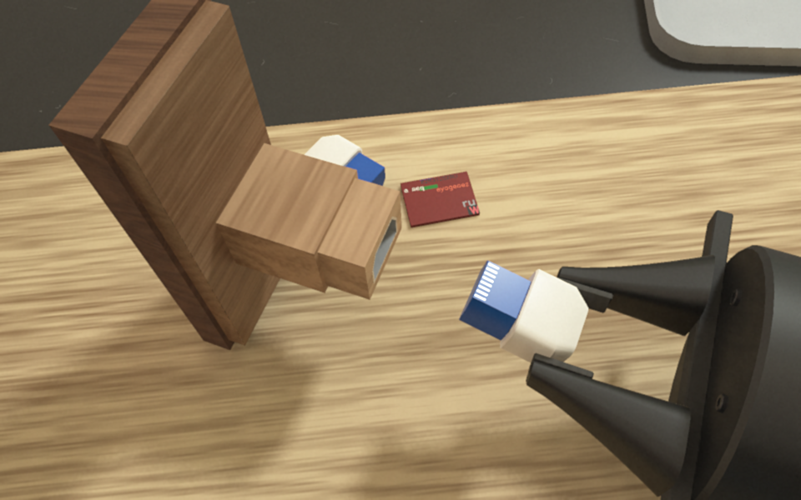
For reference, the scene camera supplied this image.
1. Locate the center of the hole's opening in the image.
[384, 246]
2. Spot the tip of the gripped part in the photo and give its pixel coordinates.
[475, 286]
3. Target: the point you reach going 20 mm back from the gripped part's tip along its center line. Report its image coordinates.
[531, 314]
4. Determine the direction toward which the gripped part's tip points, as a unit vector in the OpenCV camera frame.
[-0.90, -0.44, 0.05]
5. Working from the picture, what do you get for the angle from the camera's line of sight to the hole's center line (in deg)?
77
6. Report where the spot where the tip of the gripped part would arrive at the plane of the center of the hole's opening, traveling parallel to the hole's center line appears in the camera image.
[378, 256]
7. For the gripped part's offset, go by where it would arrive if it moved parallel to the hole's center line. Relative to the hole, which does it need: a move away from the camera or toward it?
away
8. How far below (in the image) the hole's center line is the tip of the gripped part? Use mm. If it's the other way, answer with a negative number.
3.8
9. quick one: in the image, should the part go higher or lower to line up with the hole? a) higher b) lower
a
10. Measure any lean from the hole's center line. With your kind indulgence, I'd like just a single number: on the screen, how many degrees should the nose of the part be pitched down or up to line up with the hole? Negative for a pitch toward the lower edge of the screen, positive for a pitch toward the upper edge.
-9°
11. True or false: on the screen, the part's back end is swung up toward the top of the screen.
False
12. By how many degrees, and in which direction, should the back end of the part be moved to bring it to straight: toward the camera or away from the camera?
9°, toward the camera
